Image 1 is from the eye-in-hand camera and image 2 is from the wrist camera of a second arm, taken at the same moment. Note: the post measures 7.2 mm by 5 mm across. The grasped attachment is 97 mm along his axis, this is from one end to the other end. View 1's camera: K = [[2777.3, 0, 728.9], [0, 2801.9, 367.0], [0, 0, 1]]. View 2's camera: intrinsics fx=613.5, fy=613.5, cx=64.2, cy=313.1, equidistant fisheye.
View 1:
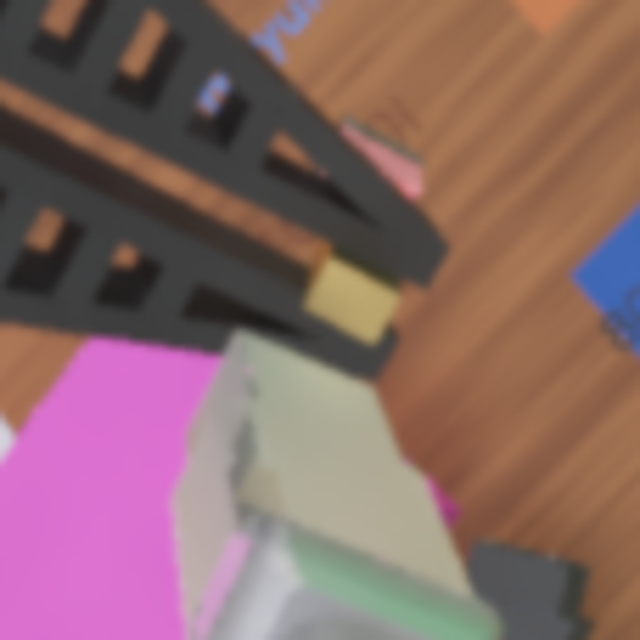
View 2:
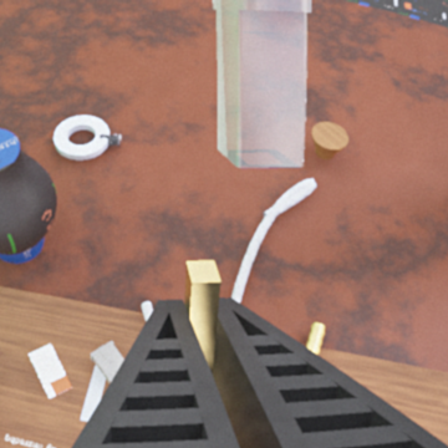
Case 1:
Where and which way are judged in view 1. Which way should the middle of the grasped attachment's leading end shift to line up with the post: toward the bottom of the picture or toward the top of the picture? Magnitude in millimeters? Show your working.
Leading end at [279, 416], post at [352, 301]
Gap along the axis ≈ 21.8 mm
Pushed straight on, it lands at [290, 364]
Its miss has a component of 61.8 px toward the bottom of the picture
Scale that way ≈ 11.05 px/mm
Offset = 61.8 / 11.05 = 5.6 mm
Answer: up, 5.6 mm
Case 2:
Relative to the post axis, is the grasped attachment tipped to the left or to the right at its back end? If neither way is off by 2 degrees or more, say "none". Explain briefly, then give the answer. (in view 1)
Leading end at [279, 416]
50 mm back along its center line: [332, 617]
If it were straight, that would be at [245, 581]
The difference has a component of 85.6 px to the right
At about 15.58 px/mm, that's 85.6 / 15.58 = 5.5 mm
Its back end leans asin(5.5 / 50) = 6° that way, so its leading end points to the left
Answer: right
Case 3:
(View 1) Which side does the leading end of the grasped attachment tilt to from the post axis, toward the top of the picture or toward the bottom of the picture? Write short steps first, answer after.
Leading end at [279, 416]
50 mm back along its center line: [332, 617]
If it were straight, that would be at [245, 581]
The difference has a component of 40.7 px toward the bottom of the picture
At about 14.99 px/mm, that's 40.7 / 14.99 = 2.7 mm
Its back end leans asin(2.7 / 50) = 3° that way, so its leading end points toward the top of the picture
Answer: up
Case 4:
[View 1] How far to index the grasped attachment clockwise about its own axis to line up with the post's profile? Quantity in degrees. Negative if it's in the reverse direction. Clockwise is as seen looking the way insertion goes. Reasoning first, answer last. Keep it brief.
Across its leading end, its midline runs from [208, 385] to [349, 447]
Matched to the post, that would run from [210, 382] to [348, 450]
So it's rolled about 3° anticlockwise
Answer: 3
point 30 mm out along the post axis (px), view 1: [345, 367]
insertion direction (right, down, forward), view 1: [-0.11, -0.19, 0.97]
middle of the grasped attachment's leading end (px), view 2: [258, 158]
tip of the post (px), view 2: [203, 271]
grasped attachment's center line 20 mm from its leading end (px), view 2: [260, 31]
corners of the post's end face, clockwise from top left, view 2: [186, 261], [213, 260], [220, 281], [192, 282]
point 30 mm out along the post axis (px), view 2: [210, 104]
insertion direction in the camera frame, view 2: [0.07, 0.82, 0.57]
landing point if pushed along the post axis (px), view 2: [248, 276]
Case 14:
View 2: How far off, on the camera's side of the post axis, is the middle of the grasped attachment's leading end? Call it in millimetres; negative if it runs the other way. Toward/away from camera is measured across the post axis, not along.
0.3
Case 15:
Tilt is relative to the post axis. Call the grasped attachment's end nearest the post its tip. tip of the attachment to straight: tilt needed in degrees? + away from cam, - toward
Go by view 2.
+7°
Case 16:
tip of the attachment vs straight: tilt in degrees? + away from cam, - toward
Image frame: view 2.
-7°
